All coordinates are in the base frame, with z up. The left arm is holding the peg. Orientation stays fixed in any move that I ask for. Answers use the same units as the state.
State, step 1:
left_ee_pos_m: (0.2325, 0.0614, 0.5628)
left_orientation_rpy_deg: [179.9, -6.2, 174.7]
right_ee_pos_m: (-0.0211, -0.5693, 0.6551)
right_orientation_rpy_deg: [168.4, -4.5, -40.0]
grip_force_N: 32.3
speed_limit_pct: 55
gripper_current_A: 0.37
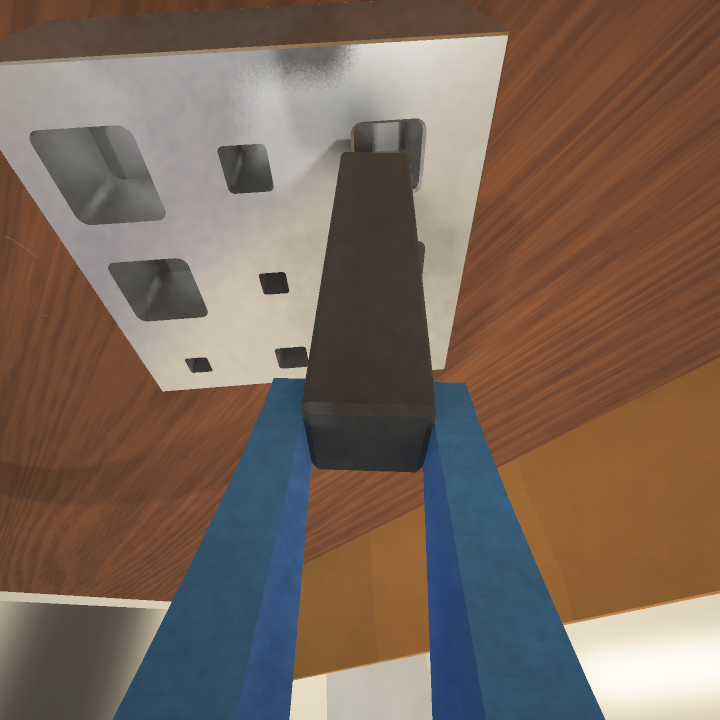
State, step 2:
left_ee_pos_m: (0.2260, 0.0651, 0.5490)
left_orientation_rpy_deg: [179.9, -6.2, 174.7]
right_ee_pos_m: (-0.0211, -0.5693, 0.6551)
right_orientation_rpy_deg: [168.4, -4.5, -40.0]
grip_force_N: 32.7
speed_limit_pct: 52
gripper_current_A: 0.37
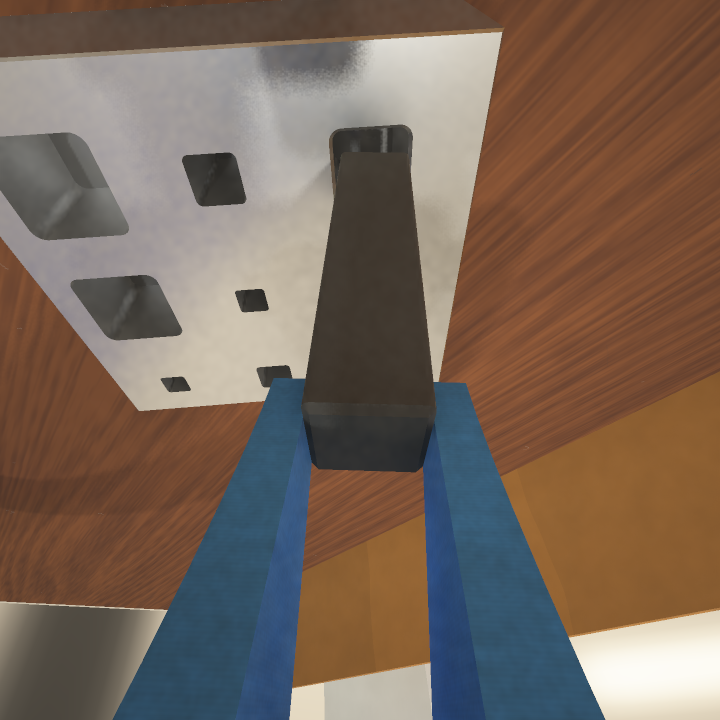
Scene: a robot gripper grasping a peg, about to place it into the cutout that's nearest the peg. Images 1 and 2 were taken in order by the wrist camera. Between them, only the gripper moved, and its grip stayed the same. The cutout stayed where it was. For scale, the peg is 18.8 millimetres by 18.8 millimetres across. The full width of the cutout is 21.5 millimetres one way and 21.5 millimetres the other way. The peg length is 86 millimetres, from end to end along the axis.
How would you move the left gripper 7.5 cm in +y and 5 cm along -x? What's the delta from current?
(-0.0500, 0.0750, 0.0000)
